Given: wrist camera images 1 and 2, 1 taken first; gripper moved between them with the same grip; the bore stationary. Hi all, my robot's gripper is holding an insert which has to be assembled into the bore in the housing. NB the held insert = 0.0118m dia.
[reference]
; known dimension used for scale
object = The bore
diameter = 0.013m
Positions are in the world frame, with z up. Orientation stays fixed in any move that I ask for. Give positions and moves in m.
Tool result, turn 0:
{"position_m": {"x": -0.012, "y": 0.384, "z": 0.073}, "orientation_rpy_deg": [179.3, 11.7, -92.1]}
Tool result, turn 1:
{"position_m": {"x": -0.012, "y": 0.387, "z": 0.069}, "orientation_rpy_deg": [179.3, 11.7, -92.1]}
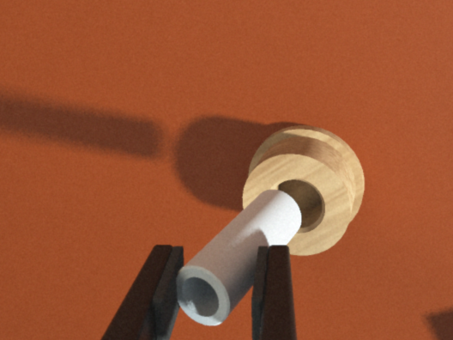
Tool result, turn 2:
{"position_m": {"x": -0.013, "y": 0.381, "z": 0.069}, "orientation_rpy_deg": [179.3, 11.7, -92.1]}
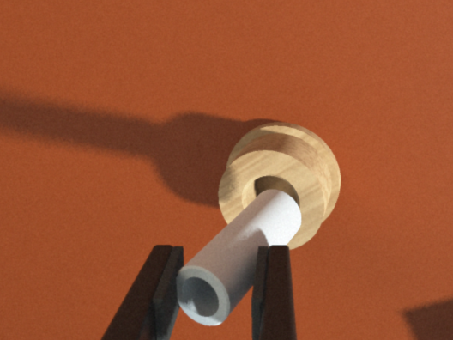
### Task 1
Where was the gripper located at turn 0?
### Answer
{"x": -0.012, "y": 0.384, "z": 0.073}
